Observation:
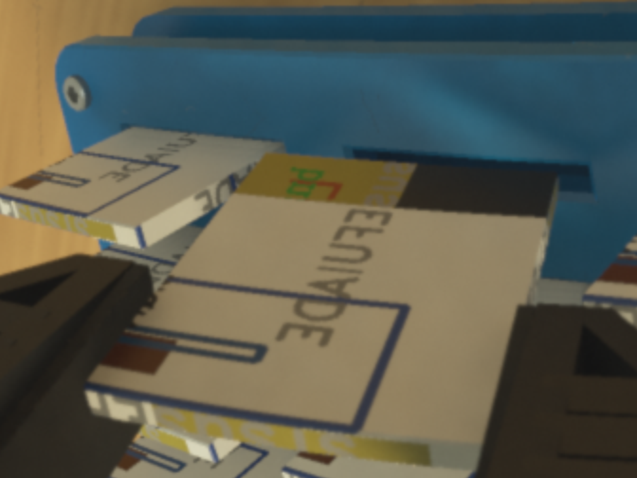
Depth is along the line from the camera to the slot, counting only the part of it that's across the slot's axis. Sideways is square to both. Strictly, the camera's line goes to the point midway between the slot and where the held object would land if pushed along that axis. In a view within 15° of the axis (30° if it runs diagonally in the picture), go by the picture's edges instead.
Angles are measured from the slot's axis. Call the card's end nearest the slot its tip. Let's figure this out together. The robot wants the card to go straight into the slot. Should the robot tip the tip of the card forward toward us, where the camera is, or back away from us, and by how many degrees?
Forward toward us, 15 degrees.
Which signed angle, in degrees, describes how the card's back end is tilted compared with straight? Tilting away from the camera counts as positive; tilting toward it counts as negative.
-15°
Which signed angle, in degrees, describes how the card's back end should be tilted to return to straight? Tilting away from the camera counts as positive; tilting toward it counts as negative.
+15°
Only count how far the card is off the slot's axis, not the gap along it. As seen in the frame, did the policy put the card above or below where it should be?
Above
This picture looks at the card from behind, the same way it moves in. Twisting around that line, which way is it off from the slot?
Clockwise.
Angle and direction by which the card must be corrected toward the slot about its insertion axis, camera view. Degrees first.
9° counterclockwise
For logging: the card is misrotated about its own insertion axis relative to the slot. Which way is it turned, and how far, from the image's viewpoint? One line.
clockwise 9 degrees
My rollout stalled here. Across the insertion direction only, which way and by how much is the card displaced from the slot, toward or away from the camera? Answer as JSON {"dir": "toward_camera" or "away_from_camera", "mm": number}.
{"dir": "toward_camera", "mm": 1.8}
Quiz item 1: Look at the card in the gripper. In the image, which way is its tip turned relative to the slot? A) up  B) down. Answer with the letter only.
A
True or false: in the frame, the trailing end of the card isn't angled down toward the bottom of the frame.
False
